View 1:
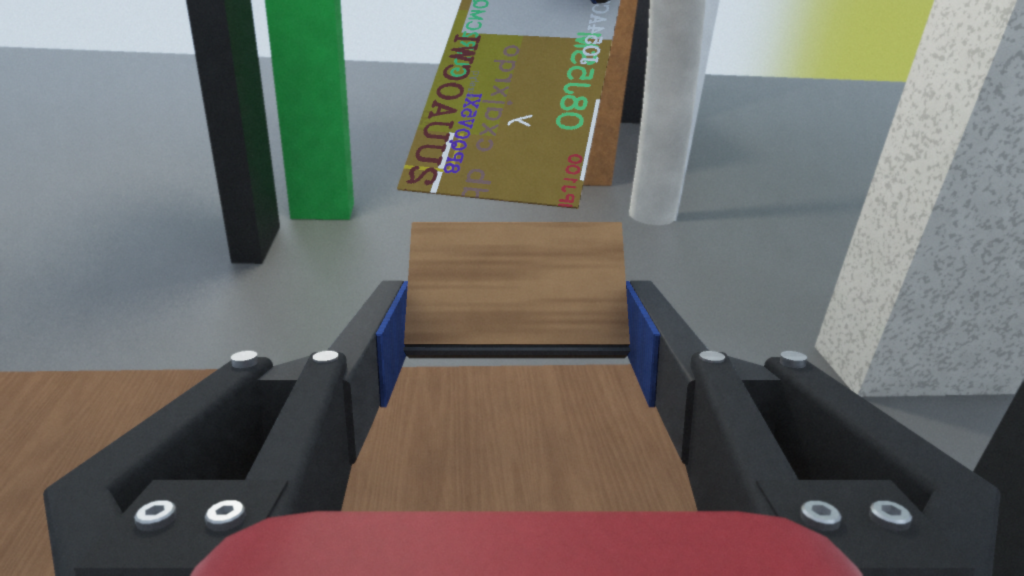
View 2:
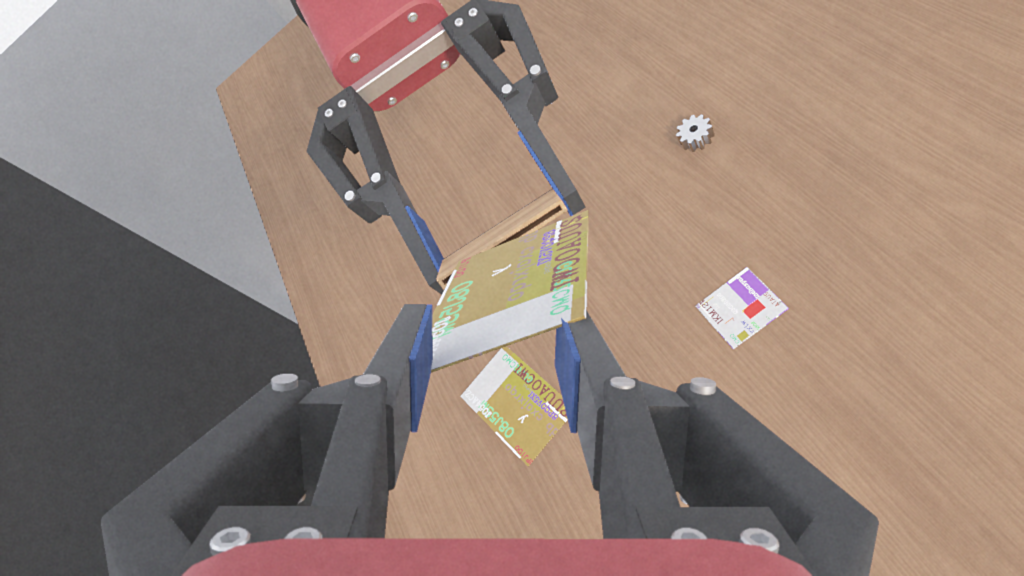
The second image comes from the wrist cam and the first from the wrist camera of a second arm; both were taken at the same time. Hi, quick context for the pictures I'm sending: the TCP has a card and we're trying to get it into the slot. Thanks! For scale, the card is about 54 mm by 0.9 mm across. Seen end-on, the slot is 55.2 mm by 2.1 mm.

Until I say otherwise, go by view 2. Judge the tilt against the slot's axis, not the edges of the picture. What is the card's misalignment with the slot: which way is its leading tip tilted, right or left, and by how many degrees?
Right, 8 degrees
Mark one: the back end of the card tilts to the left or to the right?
left
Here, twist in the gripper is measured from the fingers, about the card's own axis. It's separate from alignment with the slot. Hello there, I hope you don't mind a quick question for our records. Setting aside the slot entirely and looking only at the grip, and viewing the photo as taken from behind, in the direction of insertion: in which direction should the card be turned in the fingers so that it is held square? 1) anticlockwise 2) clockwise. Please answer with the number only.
2
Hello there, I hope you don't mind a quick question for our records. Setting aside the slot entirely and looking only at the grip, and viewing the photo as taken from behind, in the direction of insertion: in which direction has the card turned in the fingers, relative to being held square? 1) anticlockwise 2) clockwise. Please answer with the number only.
1
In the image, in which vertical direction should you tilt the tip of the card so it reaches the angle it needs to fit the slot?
Down
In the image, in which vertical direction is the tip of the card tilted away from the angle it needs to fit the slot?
Up
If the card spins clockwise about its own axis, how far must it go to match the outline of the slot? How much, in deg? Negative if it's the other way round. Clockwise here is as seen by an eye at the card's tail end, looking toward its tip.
-8
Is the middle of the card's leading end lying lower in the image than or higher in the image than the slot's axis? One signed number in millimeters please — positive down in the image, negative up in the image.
-4.8
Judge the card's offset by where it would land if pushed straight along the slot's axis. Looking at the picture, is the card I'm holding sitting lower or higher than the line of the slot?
higher
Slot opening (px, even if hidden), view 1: [516, 225]
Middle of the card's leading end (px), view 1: [484, 198]
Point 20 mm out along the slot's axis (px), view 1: [516, 164]
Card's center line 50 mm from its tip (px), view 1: [520, 68]
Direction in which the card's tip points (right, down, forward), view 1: [-0.21, 0.88, -0.42]
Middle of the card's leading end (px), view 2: [521, 237]
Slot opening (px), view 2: [501, 245]
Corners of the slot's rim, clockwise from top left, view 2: [442, 280], [559, 205], [561, 209], [445, 284]
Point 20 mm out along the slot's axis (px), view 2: [502, 256]
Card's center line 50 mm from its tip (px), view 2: [505, 293]
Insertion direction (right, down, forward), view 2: [-0.03, -0.26, 0.97]
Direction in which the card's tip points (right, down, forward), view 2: [0.11, -0.41, 0.90]
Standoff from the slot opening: 8.6 mm
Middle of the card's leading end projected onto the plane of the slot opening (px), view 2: [521, 233]
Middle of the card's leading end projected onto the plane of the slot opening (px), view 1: [484, 225]
